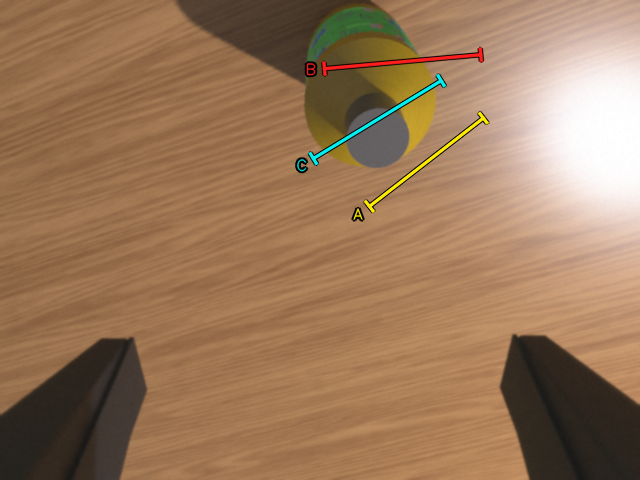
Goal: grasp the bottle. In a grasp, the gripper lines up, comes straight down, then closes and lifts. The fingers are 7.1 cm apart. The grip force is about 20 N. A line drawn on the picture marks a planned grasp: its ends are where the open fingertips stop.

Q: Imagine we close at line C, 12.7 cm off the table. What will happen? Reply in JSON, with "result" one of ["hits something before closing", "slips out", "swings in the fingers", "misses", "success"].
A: {"result": "success"}
